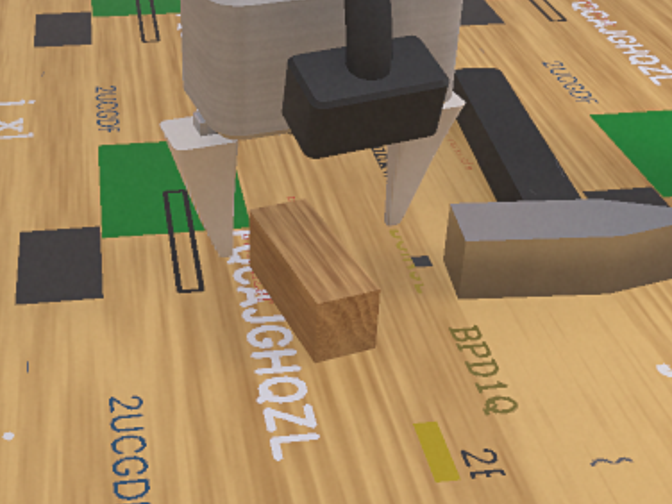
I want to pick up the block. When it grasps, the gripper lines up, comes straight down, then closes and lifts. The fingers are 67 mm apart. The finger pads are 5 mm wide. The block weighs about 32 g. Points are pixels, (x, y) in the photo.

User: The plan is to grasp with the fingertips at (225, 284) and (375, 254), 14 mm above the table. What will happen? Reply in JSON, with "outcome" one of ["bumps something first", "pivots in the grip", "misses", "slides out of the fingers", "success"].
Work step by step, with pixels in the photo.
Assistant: Way in: clear.
The fingers overlap it by 15 mm from their tips.
Width at the pads: 25 mm
Once gripped, the pads press on it head-on.
Weight: about 32 g
Center of mass: (310, 276), 7 mm horizontally from the middle of where it's gripped
The pads can hold that.
Answer: {"outcome": "success"}
